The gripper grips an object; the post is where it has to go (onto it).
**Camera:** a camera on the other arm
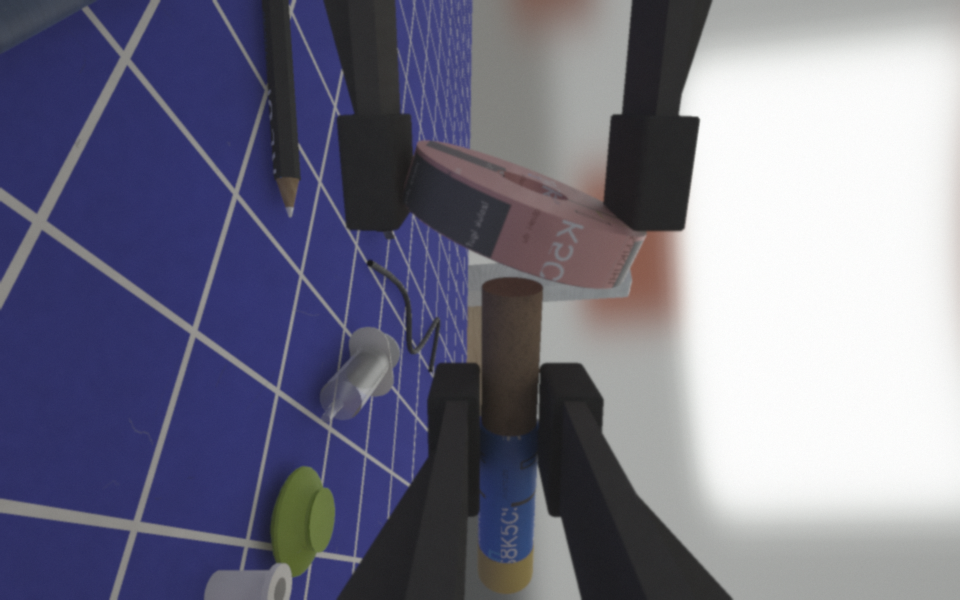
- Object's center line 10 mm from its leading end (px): (531, 189)
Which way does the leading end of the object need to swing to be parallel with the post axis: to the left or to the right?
Right
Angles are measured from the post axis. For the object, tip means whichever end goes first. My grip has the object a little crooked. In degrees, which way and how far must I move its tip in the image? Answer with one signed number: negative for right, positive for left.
-20°
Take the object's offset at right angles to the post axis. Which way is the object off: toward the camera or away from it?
Away from the camera, 3.8 mm.
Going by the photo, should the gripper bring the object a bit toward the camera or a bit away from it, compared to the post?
A bit toward the camera, 3.8 mm.
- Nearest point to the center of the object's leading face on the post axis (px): (513, 237)
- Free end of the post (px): (512, 286)
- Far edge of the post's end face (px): (512, 276)
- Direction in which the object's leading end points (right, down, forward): [-0.34, 0.87, 0.36]
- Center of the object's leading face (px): (513, 233)
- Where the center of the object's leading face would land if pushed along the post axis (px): (512, 280)
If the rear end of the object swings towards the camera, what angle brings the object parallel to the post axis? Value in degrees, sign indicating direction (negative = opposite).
-1
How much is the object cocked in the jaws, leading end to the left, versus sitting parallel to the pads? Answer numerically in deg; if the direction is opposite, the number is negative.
20
